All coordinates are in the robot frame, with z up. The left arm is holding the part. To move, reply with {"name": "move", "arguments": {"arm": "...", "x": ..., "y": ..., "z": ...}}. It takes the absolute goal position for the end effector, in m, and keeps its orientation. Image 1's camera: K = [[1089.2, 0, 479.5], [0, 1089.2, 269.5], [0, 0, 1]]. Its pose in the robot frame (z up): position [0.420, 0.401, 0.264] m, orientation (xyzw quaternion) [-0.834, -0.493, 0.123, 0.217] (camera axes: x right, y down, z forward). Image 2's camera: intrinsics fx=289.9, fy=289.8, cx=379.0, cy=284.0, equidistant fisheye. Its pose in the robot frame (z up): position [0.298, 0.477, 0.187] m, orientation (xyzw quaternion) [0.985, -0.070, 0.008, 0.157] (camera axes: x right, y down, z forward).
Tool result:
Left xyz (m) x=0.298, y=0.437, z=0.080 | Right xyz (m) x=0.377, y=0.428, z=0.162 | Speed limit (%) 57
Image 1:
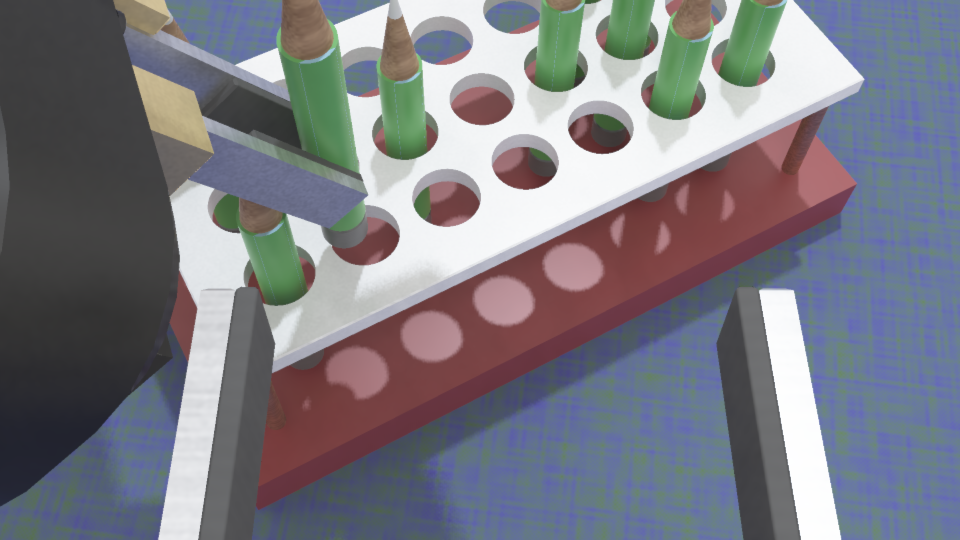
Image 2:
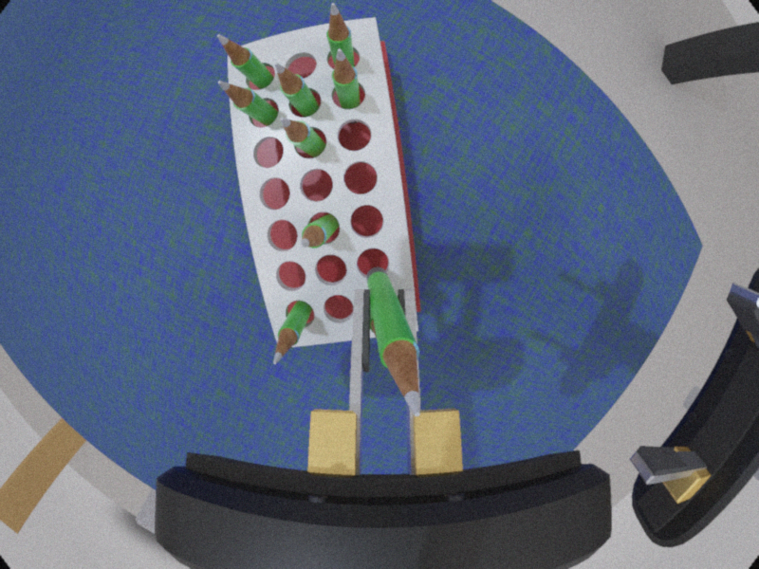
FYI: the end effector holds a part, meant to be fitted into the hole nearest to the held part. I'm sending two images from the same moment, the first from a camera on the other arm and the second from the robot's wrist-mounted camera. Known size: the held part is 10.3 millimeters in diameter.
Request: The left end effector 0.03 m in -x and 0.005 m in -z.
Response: {"name": "move", "arguments": {"arm": "left", "x": 0.268, "y": 0.437, "z": 0.075}}

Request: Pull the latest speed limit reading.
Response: 57%

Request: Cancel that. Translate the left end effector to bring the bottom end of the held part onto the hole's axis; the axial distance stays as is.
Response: {"name": "move", "arguments": {"arm": "left", "x": 0.297, "y": 0.442, "z": 0.080}}
